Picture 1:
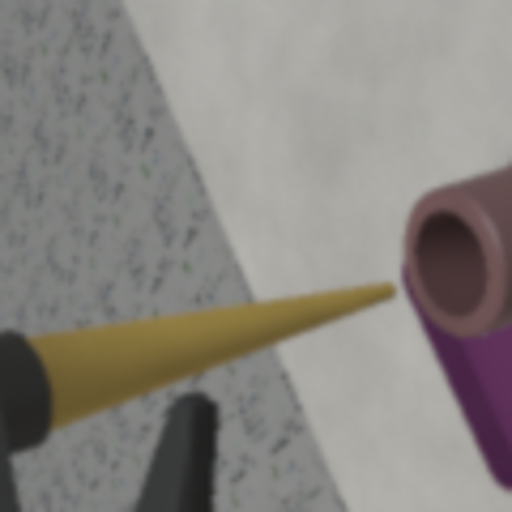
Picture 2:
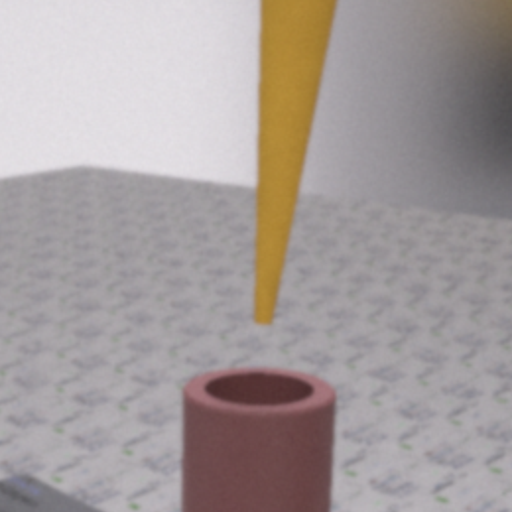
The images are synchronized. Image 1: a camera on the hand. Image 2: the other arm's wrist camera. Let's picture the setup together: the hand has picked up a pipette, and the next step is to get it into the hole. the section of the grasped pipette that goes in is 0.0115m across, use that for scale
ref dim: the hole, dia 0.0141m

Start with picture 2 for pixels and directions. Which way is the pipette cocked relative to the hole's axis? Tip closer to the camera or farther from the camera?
closer

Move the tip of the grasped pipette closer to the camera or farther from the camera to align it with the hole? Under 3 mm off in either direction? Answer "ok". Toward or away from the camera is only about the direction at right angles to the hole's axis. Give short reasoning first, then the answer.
Picture 2: tip at [262, 323], hole at [259, 388]
Picture 1: tip at [390, 290], hole at [449, 264]
Let g be the gap along the axis, d the offset away from picture 2's camera, and s the offset to the right in picture 2
s ≈ 0.3 mm
In picture 2 it looks 8.1 mm out along the axis: 0.95 g + 0.3 d = 8.1
In picture 1 it looks 0.9 mm across the axis (down is positive): -0.78 d + 0.63 s = 0.9
Solving: g = 8.8 mm, d = -0.9 mm
So: ok
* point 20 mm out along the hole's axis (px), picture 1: [313, 308]
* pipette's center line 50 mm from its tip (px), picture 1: [46, 382]
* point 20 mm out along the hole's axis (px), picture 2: [263, 233]
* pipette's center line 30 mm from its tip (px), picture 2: [290, 76]
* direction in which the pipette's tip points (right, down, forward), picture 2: [-0.08, 0.97, 0.23]
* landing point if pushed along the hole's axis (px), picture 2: [261, 390]
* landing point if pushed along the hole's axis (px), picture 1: [450, 271]
